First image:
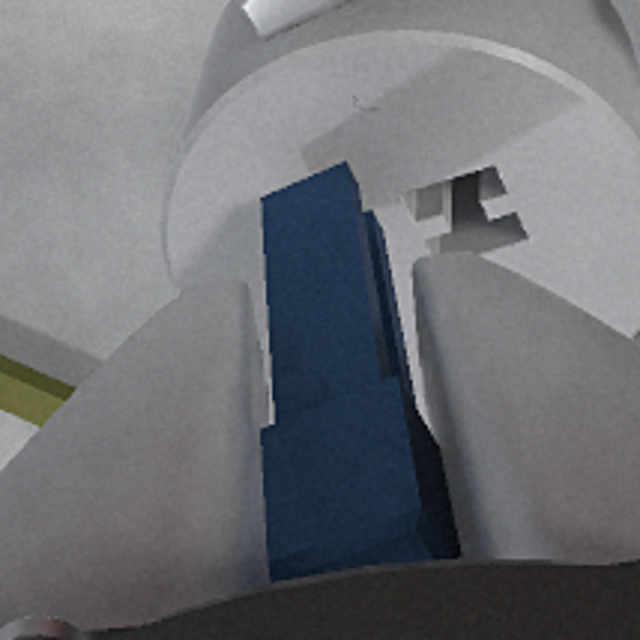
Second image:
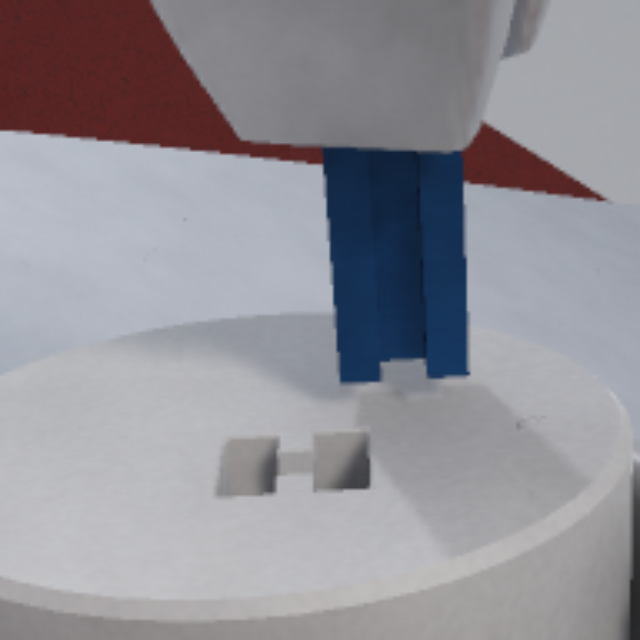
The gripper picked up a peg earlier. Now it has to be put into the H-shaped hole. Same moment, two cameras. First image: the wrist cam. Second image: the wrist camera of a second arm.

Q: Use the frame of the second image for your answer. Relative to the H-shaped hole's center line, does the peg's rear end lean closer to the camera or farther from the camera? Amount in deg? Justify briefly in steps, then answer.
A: Tip at (401, 350)
10 mm back along its center line: (394, 230)
If it were straight, that would be at (393, 222)
The difference has a component of 5.7 px closer to the camera
At about 3.41 px/mm, that's 5.7 / 3.41 = 1.7 mm
Its rear end leans asin(1.7 / 10) = 10° that way, so its tip points farther from the camera
=> 10° closer

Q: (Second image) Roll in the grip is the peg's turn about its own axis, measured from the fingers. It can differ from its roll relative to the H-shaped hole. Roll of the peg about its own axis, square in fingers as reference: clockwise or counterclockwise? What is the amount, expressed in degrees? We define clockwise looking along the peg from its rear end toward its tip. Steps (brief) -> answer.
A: Across its tip, its midline runs from (339, 354) to (463, 346)
Square in the fingers, that would run from (341, 345) to (461, 356)
So it's rolled about 19° counterclockwise
=> 19° counterclockwise

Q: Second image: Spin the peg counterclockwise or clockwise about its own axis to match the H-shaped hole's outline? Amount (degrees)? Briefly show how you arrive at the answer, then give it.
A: Across its tip, its midline runs from (339, 354) to (463, 346)
Matched to the H-shaped hole, that would run from (339, 354) to (463, 346)
So it's rolled about 0°
=> 0°

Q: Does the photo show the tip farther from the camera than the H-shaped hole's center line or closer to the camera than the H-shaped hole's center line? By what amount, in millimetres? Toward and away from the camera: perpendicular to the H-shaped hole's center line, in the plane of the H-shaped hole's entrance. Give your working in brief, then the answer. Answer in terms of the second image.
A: The second image: tip at (401, 350), H-shaped hole at (294, 461)
The first image: tip at (322, 213), H-shaped hole at (465, 218)
Let g be the gap along the axis, d the offset away from the second image's camera, and s the offset to the right in the second image
s ≈ 8.2 mm
In the second image it looks 7.6 mm out along the axis: 0.92 g + 0.39 d - 0.02 s = 7.6
In the first image it looks -14.6 mm across the axis (right is positive): -0.93 d - 0.37 s = -14.6
Solving: g = 3.2 mm, d = 12.4 mm
=> 12.4 mm farther
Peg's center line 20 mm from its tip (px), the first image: (338, 335)
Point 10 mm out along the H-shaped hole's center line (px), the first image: (465, 279)
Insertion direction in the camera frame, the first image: [0.04, -0.60, 0.80]
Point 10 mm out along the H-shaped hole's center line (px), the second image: (283, 322)
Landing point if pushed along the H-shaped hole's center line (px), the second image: (403, 390)
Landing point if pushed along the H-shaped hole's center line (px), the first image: (325, 194)

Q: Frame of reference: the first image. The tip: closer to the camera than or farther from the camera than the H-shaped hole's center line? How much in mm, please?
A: 1.8 mm closer

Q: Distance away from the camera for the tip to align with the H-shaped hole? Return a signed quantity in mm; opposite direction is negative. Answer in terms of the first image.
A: +1.8
